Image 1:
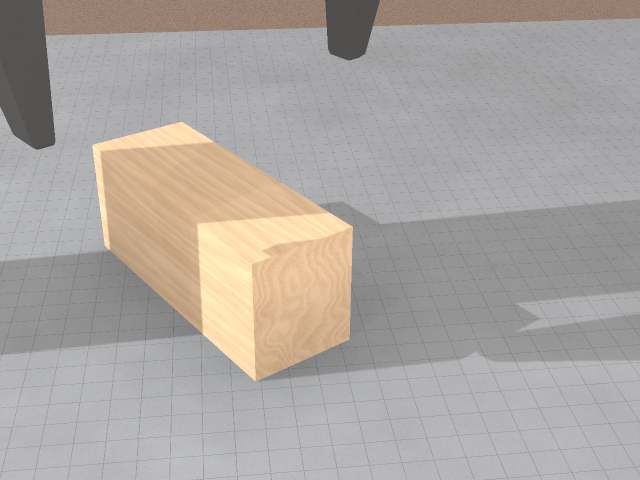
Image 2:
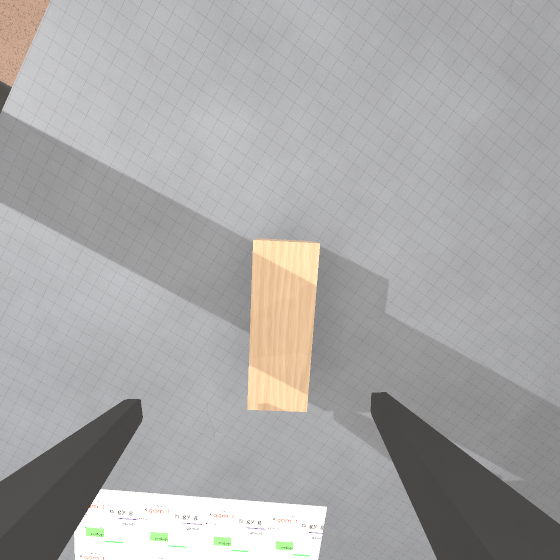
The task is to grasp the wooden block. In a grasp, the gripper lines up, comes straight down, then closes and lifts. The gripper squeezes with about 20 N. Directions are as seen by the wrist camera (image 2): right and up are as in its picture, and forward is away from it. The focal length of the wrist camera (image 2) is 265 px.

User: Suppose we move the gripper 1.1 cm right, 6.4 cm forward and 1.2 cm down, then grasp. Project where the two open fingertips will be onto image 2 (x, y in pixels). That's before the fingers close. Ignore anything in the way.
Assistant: (206, 380) and (354, 376)

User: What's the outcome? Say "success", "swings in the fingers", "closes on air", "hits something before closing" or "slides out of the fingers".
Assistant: success

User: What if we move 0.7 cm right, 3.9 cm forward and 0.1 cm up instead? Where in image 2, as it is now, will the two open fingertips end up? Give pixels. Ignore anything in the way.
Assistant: (187, 374) and (359, 369)

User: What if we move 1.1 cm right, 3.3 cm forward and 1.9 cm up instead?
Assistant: (192, 346) and (371, 341)
